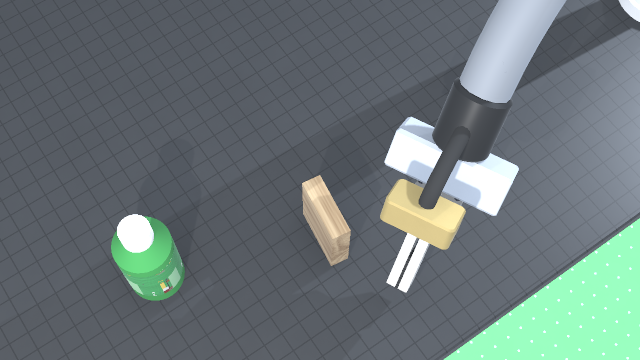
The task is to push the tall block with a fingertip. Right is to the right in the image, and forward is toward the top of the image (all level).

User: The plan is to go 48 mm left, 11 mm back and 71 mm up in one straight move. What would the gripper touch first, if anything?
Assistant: Nothing
